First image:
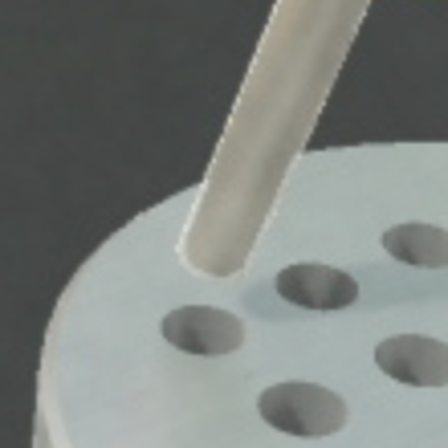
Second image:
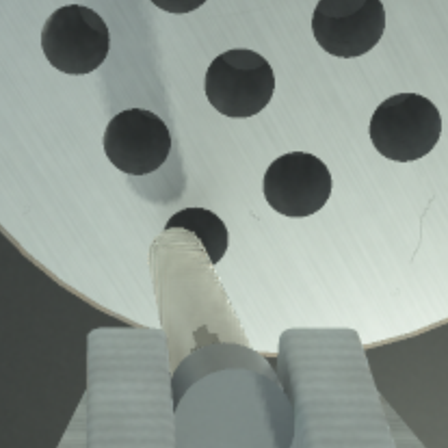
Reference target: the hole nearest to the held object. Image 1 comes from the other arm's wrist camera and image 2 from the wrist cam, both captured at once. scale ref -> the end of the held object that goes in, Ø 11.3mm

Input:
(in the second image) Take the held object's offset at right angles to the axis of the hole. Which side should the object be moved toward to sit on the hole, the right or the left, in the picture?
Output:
right
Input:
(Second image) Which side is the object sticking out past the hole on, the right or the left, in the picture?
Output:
left
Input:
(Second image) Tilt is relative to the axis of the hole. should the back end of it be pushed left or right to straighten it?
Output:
left
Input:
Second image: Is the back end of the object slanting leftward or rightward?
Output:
It slants rightward.
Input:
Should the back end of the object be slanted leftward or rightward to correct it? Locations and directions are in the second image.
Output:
It should be slanted leftward.
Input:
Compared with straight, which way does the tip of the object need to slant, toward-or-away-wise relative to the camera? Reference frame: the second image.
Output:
Toward the camera
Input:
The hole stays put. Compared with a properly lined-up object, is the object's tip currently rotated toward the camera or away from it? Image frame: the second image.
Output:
The tip is rotated 11° away from the camera.
